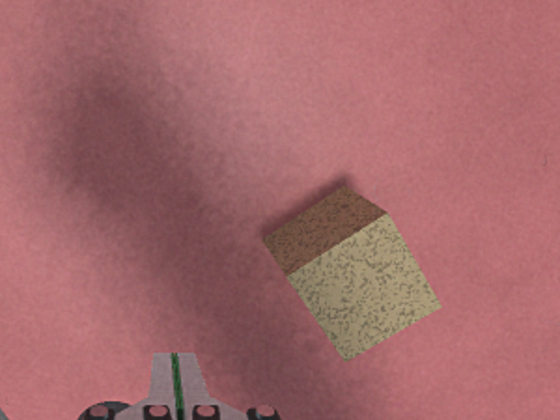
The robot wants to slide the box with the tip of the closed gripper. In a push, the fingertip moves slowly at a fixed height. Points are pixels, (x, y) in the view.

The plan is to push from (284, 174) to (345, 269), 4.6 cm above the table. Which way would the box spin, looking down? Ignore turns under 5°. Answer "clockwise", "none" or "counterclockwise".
none
